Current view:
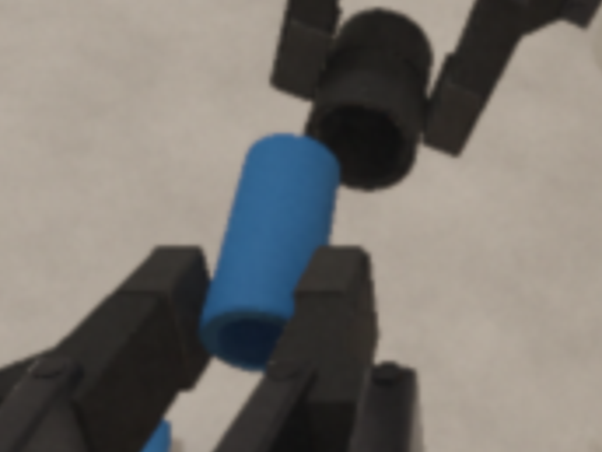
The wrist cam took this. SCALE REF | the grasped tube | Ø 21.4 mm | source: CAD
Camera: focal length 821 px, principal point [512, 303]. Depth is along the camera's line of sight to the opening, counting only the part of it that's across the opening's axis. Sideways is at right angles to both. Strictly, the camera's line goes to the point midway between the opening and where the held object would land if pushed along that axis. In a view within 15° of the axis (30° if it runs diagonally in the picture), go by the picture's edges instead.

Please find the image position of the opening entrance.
[359, 147]

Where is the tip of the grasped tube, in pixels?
[292, 170]

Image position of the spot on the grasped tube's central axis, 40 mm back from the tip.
[264, 306]

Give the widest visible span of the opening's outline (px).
94 px

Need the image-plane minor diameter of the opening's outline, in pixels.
73 px

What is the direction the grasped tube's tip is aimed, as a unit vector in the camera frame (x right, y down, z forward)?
[-0.03, -0.77, 0.64]

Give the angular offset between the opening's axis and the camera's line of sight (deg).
37°

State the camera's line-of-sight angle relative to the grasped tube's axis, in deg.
43°

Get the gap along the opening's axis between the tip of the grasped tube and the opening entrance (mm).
12 mm

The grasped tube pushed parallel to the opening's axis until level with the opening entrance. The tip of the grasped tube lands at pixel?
[303, 139]

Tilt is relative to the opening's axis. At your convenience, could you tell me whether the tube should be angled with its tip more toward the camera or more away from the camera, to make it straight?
Away

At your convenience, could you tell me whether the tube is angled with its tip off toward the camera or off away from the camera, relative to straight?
Toward

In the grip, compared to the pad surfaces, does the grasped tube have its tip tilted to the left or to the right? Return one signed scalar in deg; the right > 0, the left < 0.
-3

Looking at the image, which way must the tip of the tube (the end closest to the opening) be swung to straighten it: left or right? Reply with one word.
right

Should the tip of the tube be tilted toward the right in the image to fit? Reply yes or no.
yes
